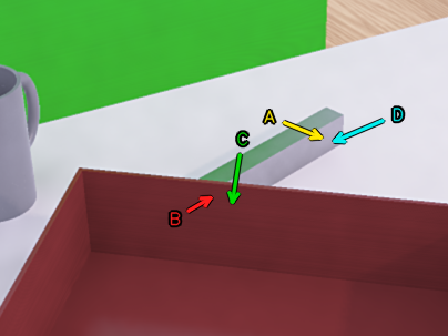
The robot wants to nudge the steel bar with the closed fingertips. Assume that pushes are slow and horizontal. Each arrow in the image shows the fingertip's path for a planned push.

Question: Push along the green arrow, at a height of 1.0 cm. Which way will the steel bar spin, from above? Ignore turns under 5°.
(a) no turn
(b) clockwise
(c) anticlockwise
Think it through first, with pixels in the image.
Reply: The push goes from [239, 154] to [232, 201].
In the image, it goes mostly down.
The center of mass is at [274, 160].
The push's line passes left of the center of mass.
Pushing down, left of the center of mass, turns it counterclockwise.
Answer: c
